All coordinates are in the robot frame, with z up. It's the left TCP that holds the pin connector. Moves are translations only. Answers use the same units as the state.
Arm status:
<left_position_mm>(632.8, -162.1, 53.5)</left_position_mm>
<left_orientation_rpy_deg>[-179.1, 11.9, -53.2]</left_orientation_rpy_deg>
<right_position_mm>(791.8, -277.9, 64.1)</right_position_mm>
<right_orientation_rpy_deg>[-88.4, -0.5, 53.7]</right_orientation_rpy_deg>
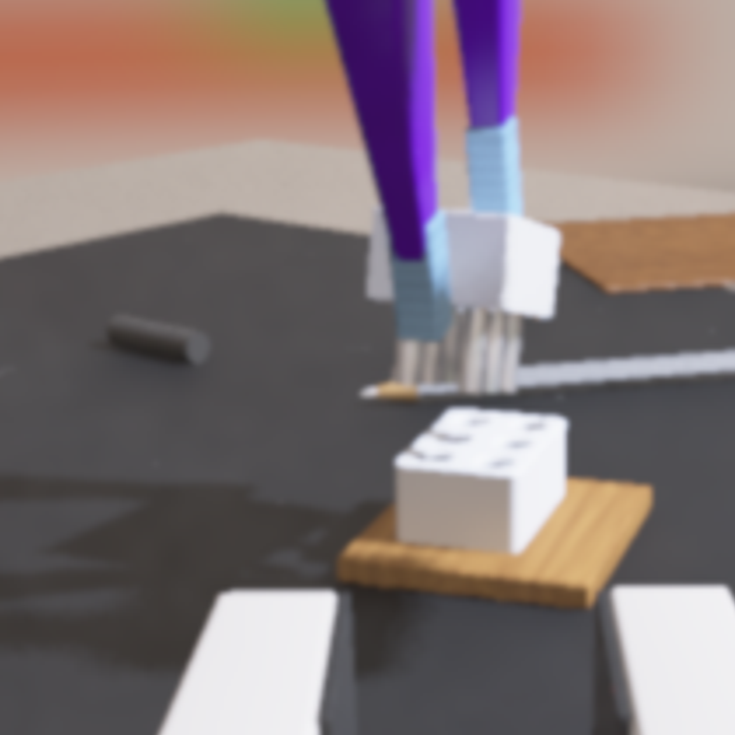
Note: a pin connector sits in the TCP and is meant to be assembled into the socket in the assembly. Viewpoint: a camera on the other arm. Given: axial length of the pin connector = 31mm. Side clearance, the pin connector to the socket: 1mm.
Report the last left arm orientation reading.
[-179.1, 11.9, -53.2]

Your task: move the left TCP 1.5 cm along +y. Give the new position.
(632.8, -147.1, 53.5)
